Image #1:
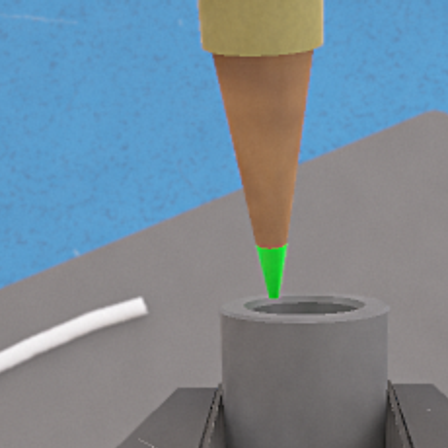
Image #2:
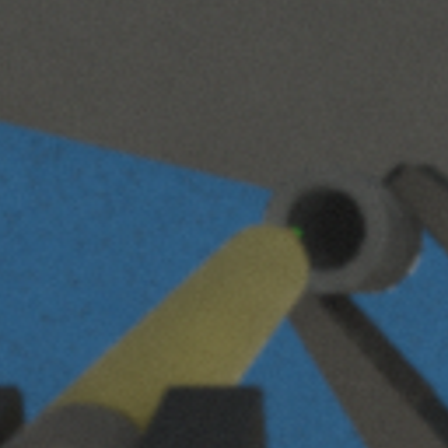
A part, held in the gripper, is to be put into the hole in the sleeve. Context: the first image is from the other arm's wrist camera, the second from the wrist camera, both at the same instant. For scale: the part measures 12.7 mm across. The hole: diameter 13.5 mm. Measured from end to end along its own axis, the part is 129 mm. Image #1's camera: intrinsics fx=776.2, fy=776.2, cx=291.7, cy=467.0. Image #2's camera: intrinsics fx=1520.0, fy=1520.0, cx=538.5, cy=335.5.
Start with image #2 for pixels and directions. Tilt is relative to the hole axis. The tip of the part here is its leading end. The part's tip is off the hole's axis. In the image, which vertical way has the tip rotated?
Up

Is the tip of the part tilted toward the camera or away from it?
away

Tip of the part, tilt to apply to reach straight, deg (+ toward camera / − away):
12°

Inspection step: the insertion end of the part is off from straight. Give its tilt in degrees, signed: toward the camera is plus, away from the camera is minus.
-12°

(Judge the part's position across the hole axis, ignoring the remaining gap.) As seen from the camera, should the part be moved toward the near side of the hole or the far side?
near

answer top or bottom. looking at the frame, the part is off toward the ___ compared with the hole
bottom
